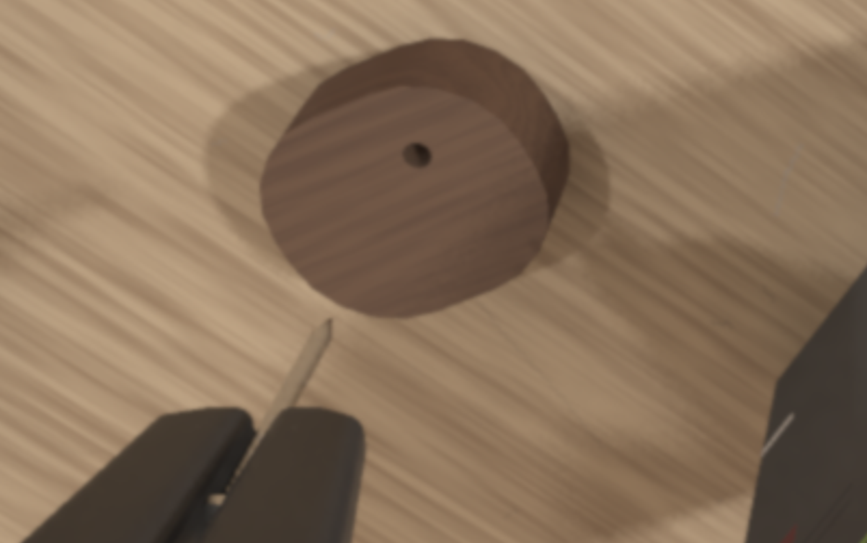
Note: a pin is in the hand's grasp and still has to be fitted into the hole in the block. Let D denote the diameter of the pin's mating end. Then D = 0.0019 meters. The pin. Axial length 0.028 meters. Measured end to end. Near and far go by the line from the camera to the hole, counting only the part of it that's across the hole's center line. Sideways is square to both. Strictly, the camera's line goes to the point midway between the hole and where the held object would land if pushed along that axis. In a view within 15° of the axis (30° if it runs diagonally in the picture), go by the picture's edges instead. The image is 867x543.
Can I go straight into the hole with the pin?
Yes. It's lined up and straight, so push it straight in.
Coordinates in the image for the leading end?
[330, 319]
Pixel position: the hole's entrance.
[417, 155]
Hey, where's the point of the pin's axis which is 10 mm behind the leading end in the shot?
[294, 385]
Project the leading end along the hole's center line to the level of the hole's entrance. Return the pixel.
[417, 159]
